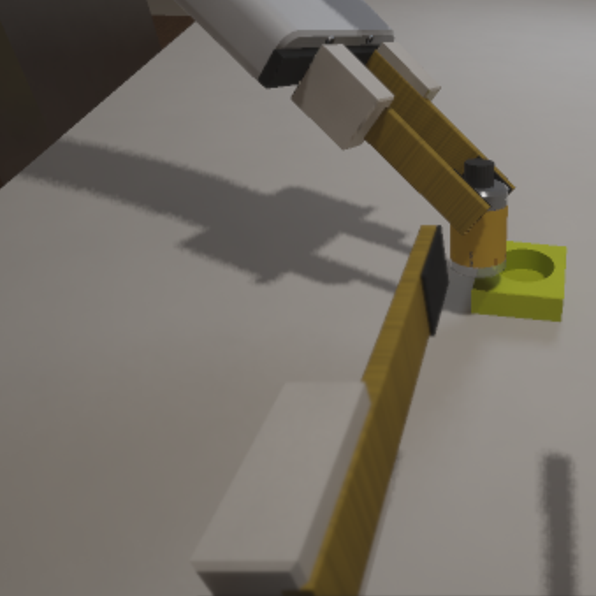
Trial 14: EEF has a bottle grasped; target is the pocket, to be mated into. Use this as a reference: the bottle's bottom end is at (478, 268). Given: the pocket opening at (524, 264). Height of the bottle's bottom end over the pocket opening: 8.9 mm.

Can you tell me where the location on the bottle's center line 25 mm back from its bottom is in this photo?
(478, 226)

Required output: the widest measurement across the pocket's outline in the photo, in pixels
60

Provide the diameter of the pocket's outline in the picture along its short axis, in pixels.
33

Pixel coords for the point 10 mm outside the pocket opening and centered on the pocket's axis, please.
(525, 250)

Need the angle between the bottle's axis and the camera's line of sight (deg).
65

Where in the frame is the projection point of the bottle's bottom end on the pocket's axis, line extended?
(525, 252)

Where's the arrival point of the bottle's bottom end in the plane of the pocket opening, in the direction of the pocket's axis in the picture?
(477, 280)

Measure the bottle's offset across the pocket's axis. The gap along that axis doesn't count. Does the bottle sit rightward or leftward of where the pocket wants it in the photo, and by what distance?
Leftward, 27.2 mm

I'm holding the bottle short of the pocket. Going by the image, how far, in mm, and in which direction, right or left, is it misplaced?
27.2 mm, left

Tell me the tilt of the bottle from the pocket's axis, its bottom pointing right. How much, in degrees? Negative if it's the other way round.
0

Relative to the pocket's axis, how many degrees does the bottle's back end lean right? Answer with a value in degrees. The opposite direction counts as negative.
0

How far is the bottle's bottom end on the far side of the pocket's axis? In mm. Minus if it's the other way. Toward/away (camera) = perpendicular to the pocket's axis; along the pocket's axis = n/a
-18.7

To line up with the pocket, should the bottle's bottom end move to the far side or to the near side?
Far side

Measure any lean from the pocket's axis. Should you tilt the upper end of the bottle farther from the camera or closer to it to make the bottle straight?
closer

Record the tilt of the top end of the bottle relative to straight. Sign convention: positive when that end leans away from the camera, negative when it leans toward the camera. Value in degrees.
9°
